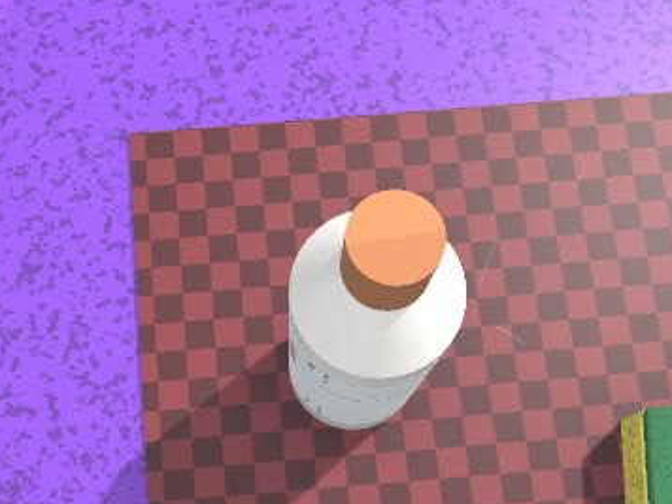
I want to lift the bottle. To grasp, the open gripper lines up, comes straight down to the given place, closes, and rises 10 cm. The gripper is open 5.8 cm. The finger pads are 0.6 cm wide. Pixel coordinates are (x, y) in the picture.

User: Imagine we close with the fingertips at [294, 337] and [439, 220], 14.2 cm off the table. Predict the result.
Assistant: It's held firmly, and lifts cleanly.
